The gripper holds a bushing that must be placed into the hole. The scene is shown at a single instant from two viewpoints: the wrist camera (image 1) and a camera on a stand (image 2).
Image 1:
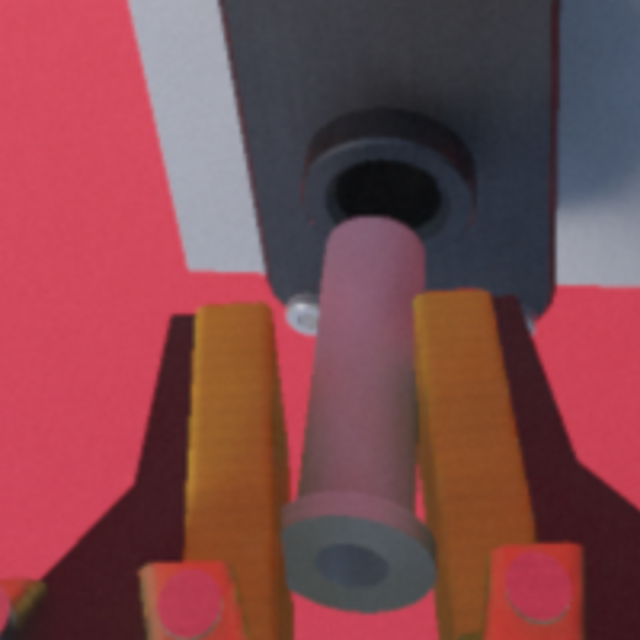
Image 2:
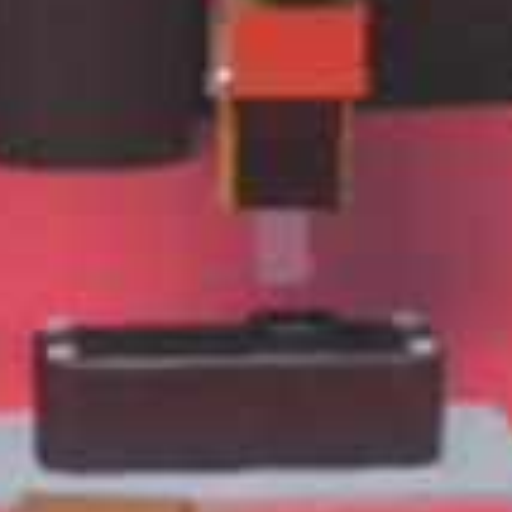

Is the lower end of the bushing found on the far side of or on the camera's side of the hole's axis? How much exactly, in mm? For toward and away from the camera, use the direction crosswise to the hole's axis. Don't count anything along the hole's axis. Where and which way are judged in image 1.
Camera's side, 2 mm

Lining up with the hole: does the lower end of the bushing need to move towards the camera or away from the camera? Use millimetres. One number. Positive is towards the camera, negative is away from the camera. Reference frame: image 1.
-2

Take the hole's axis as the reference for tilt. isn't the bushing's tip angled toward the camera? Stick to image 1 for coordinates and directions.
no

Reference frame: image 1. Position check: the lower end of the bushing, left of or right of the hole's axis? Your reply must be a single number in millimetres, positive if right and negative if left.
-1

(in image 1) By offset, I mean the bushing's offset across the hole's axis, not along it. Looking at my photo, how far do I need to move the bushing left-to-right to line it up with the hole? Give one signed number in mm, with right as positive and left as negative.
+1 mm

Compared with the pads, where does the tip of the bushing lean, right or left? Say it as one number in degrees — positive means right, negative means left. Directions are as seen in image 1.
8

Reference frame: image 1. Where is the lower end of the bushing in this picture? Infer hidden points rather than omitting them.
(375, 252)

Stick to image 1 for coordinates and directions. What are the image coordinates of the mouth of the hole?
(387, 203)

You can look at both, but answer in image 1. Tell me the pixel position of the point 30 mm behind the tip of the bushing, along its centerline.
(353, 536)

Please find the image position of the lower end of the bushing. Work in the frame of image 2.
(283, 278)

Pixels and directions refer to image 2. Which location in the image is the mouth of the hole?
(293, 316)

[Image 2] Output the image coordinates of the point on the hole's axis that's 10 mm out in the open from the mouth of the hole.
(294, 270)

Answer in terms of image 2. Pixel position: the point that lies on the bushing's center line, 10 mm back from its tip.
(282, 231)

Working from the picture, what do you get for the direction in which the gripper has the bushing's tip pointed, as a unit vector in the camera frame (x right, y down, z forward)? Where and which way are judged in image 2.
[0.04, 0.97, 0.24]

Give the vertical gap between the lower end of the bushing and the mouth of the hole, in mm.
8 mm

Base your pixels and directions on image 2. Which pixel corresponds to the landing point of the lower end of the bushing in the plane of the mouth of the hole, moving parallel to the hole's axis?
(283, 317)

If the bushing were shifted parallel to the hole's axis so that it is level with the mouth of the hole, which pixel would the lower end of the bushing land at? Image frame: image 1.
(379, 189)

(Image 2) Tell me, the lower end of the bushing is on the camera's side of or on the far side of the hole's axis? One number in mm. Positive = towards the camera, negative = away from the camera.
1

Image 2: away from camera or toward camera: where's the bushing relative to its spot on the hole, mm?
toward camera, 1 mm

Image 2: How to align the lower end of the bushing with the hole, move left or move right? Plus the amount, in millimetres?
Right, 2 mm

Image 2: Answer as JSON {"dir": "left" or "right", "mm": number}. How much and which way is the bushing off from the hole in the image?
{"dir": "left", "mm": 2}
